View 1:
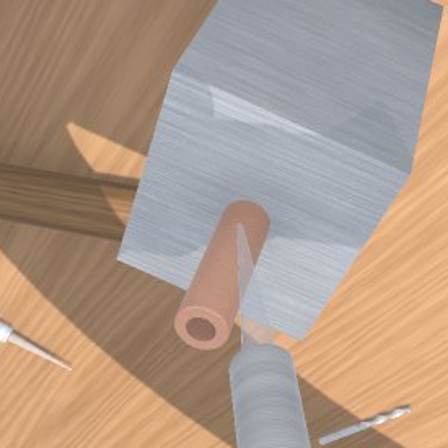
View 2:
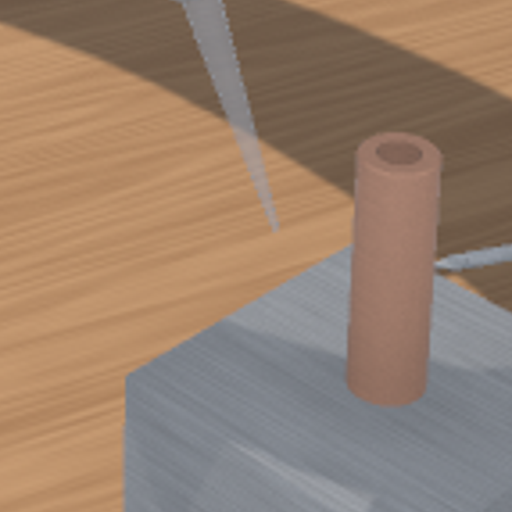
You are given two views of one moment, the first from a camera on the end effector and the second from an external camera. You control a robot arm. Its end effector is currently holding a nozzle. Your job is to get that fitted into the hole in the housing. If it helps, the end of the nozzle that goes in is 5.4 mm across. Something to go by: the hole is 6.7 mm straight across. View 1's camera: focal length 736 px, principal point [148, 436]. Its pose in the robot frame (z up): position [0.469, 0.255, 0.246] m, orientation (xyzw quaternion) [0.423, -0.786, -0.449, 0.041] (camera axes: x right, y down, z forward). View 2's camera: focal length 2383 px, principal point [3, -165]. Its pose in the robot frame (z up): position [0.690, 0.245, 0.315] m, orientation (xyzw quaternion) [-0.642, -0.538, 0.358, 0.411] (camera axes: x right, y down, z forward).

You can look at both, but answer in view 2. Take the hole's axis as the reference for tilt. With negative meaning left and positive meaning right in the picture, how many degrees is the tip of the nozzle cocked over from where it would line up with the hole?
18°

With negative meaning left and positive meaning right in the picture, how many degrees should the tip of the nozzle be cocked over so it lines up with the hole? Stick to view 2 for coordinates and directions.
-18°

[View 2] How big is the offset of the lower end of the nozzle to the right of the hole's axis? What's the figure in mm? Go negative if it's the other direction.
-16.6

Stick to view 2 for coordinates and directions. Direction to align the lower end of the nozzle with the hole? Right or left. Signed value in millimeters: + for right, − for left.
16.6

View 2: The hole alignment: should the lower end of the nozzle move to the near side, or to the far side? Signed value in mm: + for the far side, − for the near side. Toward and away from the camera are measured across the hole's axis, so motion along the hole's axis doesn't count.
22.7

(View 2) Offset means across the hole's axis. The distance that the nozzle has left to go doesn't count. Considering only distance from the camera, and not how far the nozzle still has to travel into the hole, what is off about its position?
It is too close to the camera

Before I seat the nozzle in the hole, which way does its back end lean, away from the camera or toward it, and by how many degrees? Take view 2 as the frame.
Away from the camera, by 5 degrees.
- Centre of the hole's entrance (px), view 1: [200, 329]
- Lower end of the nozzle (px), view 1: [239, 225]
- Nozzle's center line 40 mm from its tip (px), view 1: [262, 378]
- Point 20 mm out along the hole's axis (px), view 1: [172, 396]
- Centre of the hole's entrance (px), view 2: [399, 153]
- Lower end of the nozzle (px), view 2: [276, 229]
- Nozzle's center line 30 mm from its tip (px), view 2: [212, 34]
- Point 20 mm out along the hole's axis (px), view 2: [406, 30]
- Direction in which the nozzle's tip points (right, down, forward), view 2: [0.31, 0.91, 0.26]
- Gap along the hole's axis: 0.3 mm
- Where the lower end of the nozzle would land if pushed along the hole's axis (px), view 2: [276, 231]
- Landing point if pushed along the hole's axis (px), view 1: [239, 224]
